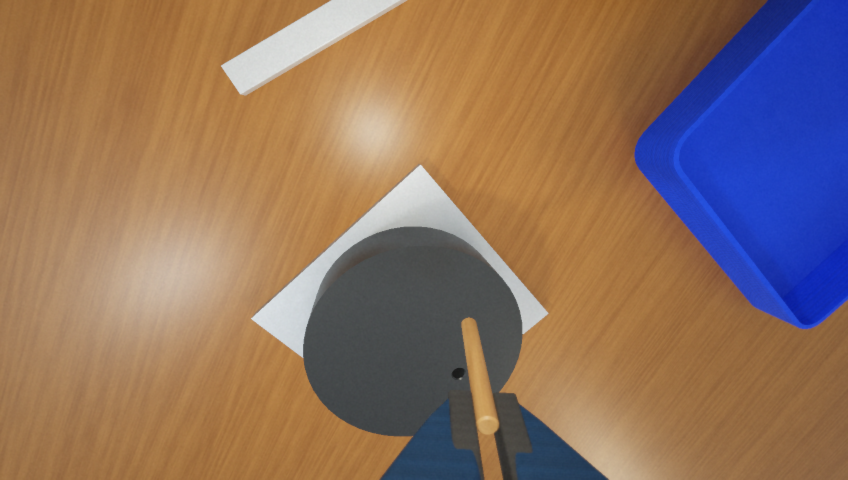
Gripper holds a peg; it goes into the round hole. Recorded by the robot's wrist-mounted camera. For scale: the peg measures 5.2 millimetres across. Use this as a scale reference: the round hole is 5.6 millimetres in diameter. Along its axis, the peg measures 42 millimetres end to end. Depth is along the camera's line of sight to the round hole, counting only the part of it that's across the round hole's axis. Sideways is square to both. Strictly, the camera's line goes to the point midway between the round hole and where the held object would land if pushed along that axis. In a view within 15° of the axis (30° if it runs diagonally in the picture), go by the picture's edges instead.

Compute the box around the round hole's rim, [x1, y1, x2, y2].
[452, 368, 465, 379]
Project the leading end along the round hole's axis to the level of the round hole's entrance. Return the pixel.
[453, 294]
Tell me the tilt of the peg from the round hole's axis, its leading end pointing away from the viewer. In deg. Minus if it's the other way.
4
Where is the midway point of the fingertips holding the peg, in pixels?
[480, 403]
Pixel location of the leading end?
[468, 323]
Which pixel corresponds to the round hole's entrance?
[458, 373]
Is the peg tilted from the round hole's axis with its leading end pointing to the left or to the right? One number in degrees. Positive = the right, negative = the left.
10
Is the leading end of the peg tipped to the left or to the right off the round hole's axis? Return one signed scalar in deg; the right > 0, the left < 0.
10
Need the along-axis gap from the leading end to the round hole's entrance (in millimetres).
21.3 mm
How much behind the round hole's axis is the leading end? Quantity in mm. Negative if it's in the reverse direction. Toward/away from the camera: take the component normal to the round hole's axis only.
-37.4
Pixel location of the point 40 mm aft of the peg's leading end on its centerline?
[486, 421]
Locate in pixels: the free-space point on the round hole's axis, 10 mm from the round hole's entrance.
[465, 390]
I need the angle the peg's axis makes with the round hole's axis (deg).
10 degrees
